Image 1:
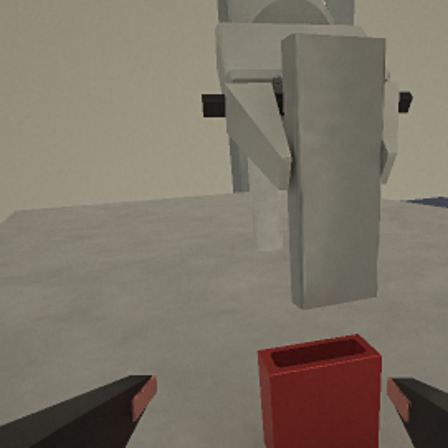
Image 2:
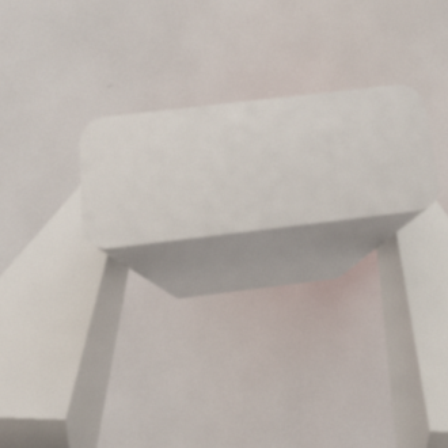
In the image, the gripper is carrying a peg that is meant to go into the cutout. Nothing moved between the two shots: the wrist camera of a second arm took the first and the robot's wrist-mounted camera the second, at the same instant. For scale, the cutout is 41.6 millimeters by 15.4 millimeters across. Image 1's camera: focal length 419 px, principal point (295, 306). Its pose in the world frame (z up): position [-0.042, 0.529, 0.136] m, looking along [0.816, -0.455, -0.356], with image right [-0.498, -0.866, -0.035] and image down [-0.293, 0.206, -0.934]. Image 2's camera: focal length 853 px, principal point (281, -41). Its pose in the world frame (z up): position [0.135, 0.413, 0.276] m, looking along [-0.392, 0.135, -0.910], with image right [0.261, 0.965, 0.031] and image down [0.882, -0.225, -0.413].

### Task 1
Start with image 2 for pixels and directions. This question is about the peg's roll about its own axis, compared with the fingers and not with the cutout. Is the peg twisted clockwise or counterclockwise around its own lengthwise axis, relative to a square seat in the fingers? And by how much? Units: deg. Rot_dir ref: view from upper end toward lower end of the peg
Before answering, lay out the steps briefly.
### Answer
Across its lower end, its midline runs from (166, 265) to (342, 243)
Square in the fingers, that would run from (166, 251) to (343, 257)
So it's rolled about 9° counterclockwise
Answer: Counterclockwise, 9 degrees

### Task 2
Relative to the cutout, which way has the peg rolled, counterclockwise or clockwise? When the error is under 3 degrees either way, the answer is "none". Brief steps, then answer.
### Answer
Across its lower end, its midline runs from (166, 265) to (342, 243)
Matched to the cutout, that would run from (166, 257) to (343, 251)
So it's rolled about 5° counterclockwise
Answer: Counterclockwise

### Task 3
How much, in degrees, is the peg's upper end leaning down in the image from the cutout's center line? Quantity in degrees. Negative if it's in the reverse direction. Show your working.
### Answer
Lower end at (255, 254)
50 mm back along its center line: (256, 227)
If it were straight, that would be at (256, 227)
The difference has a component of 0.0 px down in the image
At about 5.82 px/mm, that's 0.0 / 5.82 = 0.0 mm
Its upper end leans asin(0.0 / 50) = 0° that way
Answer: 0

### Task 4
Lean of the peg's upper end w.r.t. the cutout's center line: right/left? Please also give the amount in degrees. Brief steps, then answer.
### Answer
Lower end at (255, 254)
50 mm back along its center line: (256, 227)
If it were straight, that would be at (256, 227)
The difference has a component of 0.0 px left
At about 5.59 px/mm, that's 0.0 / 5.59 = 0.0 mm
Its upper end leans asin(0.0 / 50) = 0° that way
Answer: 0 degrees

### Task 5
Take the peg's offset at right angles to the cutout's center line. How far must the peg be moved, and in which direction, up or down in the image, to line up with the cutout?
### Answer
22.7 mm up
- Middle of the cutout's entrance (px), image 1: (318, 352)
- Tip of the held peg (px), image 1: (334, 298)
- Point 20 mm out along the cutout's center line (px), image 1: (317, 310)
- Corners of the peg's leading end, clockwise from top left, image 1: (289, 300), (363, 288), (379, 296), (301, 310)
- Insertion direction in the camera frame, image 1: [0.04, 0.93, 0.36]
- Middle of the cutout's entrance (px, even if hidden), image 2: (317, 169)
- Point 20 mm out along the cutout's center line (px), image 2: (323, 153)
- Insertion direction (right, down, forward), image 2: [-0.03, 0.41, 0.91]
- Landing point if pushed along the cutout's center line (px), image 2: (255, 260)
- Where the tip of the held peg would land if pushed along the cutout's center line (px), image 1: (334, 328)
